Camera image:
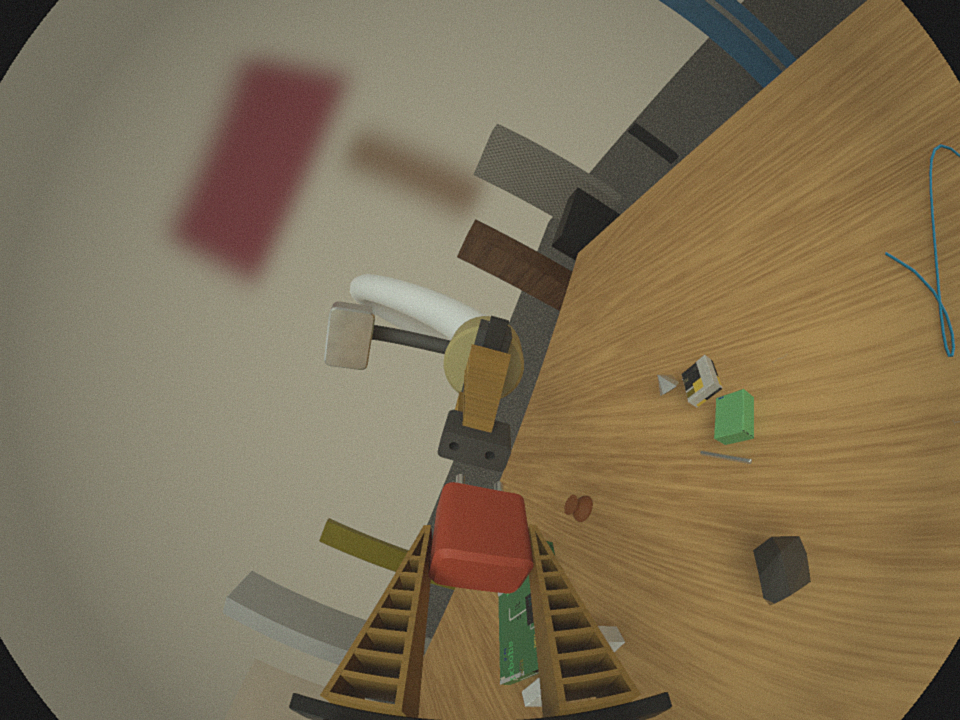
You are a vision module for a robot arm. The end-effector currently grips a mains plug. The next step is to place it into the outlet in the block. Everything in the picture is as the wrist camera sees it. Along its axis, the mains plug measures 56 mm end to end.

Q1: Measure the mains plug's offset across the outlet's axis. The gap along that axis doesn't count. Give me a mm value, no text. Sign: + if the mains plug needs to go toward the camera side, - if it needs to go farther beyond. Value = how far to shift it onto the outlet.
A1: 6.4
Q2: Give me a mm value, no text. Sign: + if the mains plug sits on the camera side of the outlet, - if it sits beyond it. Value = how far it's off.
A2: -6.4
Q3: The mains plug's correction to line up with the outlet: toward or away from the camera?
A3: Toward
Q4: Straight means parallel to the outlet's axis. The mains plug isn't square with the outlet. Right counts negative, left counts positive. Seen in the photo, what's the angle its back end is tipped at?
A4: -4°
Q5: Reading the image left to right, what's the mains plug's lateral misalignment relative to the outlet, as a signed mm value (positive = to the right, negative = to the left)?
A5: +5.5 mm
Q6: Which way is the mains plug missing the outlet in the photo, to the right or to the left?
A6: It's missing it to the right.
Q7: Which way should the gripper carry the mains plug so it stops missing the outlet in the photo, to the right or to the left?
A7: It should carry it to the left.
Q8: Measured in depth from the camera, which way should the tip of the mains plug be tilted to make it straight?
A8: Away from the camera
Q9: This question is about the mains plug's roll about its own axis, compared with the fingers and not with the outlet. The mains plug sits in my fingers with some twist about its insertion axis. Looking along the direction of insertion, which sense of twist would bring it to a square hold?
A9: Counterclockwise
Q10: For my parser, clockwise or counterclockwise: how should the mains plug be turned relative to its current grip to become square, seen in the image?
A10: counterclockwise
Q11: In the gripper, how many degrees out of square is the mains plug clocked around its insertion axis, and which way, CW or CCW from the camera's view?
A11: 15° CW
